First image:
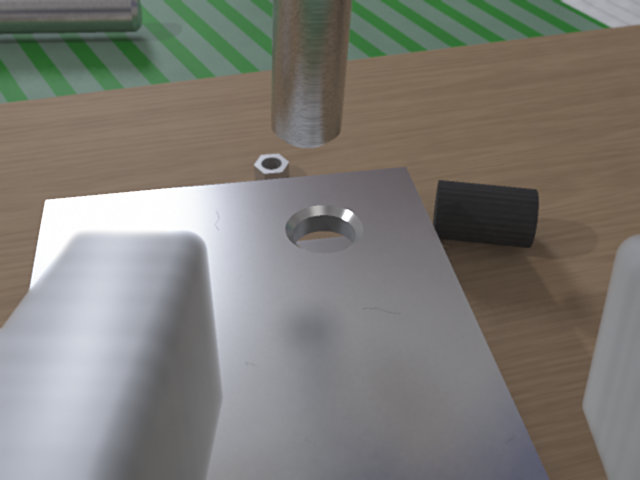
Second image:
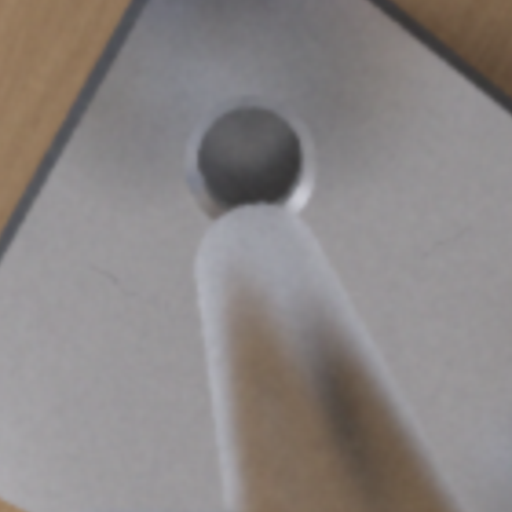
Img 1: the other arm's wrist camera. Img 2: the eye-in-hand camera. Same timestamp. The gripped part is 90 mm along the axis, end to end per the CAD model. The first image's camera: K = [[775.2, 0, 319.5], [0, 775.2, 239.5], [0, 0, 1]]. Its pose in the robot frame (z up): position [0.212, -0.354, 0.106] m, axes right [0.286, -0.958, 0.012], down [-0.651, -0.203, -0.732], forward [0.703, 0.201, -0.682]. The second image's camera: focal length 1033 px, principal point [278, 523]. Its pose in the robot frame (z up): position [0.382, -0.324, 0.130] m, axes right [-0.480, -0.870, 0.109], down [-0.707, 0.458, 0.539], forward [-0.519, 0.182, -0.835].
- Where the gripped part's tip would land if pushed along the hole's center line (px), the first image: [307, 238]
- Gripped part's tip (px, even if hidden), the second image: [257, 263]
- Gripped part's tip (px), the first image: [305, 133]
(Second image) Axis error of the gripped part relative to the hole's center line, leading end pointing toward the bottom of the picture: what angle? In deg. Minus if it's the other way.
1
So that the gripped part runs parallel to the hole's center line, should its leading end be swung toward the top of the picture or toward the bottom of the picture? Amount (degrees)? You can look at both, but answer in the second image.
Up, 1 deg
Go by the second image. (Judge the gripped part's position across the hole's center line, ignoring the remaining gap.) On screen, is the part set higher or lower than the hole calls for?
lower
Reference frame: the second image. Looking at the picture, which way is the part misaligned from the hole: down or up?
Down
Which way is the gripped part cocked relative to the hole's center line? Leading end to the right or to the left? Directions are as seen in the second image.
Left
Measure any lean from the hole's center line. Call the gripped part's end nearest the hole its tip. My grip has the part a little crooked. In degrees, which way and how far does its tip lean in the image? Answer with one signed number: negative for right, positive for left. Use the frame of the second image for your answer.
3°
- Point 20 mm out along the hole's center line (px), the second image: [255, 200]
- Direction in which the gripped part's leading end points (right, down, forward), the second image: [-0.11, -0.48, 0.87]
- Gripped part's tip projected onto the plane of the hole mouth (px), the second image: [251, 206]
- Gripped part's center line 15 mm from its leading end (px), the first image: [309, 69]
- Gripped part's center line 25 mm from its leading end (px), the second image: [279, 331]
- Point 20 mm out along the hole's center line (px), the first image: [324, 157]
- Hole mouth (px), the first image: [324, 228]
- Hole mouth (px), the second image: [251, 166]
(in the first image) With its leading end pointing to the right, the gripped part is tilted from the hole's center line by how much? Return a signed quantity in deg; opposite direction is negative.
-3
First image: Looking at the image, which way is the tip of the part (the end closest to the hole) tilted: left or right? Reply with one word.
left
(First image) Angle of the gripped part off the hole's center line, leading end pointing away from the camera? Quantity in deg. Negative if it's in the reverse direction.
1
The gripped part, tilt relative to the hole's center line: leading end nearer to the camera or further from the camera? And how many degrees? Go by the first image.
Further, 1 deg
